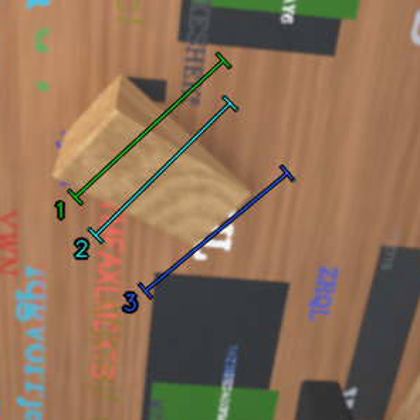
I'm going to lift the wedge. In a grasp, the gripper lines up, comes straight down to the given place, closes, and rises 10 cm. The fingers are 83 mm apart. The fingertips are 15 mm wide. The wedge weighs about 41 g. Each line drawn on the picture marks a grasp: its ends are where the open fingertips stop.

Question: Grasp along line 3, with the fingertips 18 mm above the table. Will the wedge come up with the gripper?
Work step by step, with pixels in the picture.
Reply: Open fingertips: (145, 290) and (287, 173)
Way in: clear.
Between the pads: nothing. They close 8 mm short of it.
Answer: No.
